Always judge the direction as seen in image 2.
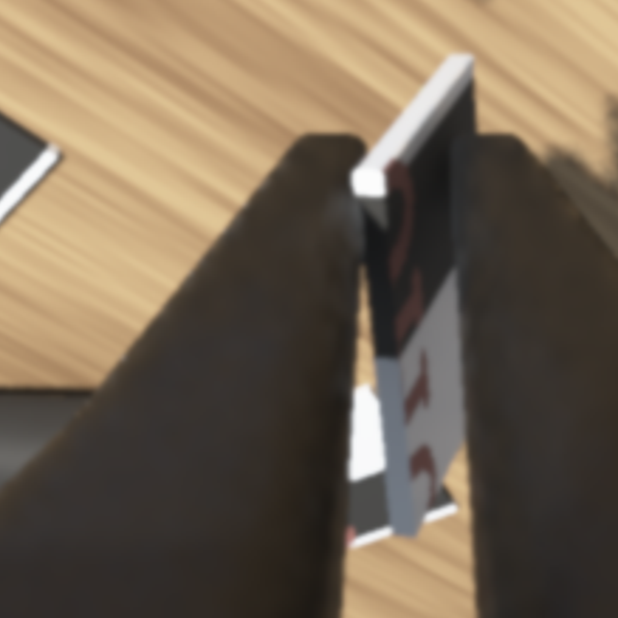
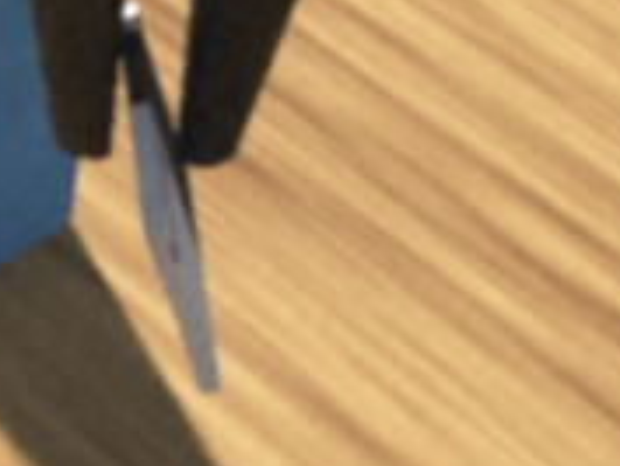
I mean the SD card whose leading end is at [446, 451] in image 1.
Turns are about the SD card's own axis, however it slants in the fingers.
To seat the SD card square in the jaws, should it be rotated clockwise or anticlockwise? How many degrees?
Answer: 18° clockwise
